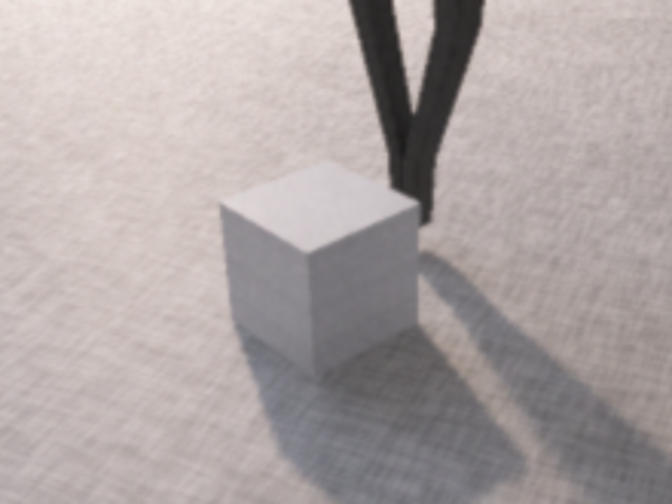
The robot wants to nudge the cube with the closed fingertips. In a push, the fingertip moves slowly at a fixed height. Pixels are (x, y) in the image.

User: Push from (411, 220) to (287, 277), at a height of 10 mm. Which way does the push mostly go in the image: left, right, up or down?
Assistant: left

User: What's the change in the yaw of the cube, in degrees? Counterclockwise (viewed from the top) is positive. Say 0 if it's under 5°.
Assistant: 27
